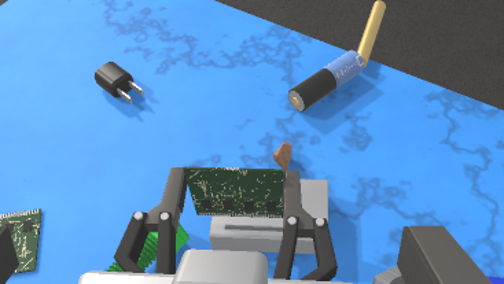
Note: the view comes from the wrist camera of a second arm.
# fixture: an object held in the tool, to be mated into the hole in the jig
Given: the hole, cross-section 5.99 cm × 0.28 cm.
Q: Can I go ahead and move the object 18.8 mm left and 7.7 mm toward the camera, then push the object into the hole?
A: Not yet. That move goes the wrong way. Move the object 18.8 mm right and 7.7 mm toward the camera. Then push it straight in.
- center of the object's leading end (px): (240, 215)
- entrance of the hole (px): (269, 228)
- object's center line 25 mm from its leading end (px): (236, 195)
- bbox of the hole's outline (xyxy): [225, 225, 313, 232]
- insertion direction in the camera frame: [0.06, 0.51, 0.86]
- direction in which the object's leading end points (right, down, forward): [0.05, 0.51, 0.86]
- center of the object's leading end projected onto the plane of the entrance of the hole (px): (240, 221)
